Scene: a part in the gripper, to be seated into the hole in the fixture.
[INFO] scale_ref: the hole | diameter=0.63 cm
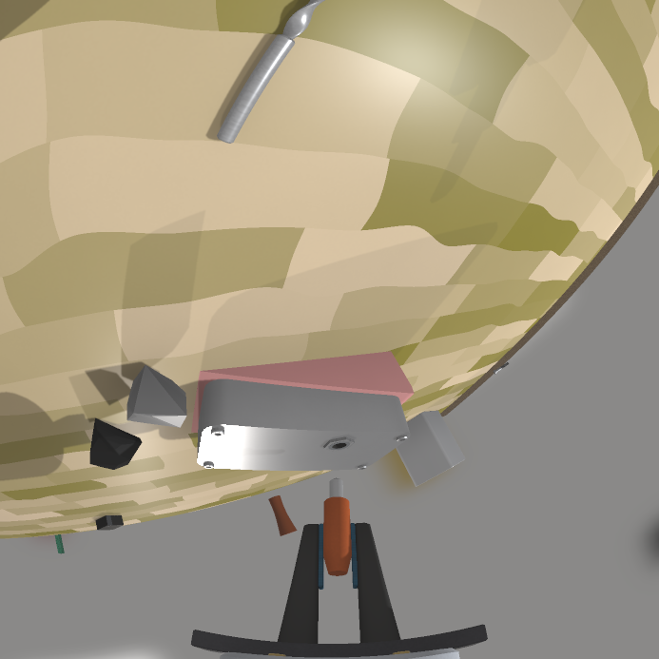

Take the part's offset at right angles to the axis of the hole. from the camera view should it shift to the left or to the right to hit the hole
to the right
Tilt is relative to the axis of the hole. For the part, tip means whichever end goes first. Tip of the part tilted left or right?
Right
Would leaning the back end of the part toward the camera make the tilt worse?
Yes
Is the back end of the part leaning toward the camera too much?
Yes
